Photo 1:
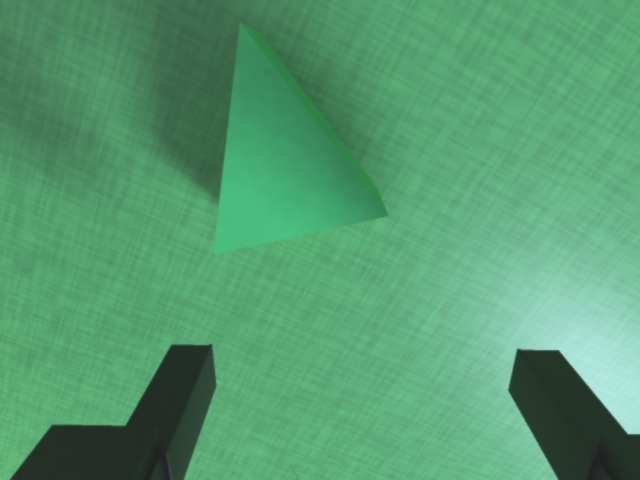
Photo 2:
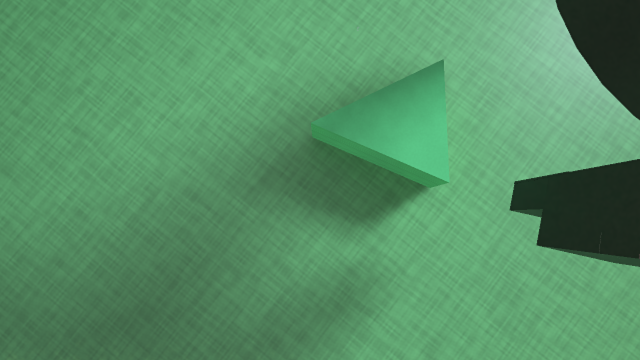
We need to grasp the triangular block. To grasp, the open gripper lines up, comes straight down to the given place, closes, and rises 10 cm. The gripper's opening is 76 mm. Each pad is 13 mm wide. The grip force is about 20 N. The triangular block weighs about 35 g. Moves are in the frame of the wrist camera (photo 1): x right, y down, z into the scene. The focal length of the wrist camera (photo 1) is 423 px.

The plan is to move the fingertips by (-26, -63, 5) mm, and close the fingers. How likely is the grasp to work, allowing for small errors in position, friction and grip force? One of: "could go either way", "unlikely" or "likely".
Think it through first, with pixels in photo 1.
Open fingertips: (124, 124) and (407, 126)
Their height above the table: 19 mm
Way in: clear.
The fingers overlap it by 11 mm from their tips.
Width at the pads: 28 mm
Once gripped, the pads press on it about 25° from head-on.
Weight: about 35 g
Center of mass: (286, 161), 10 mm horizontally from the middle of where it's gripped
The pads can hold that.
Answer: likely
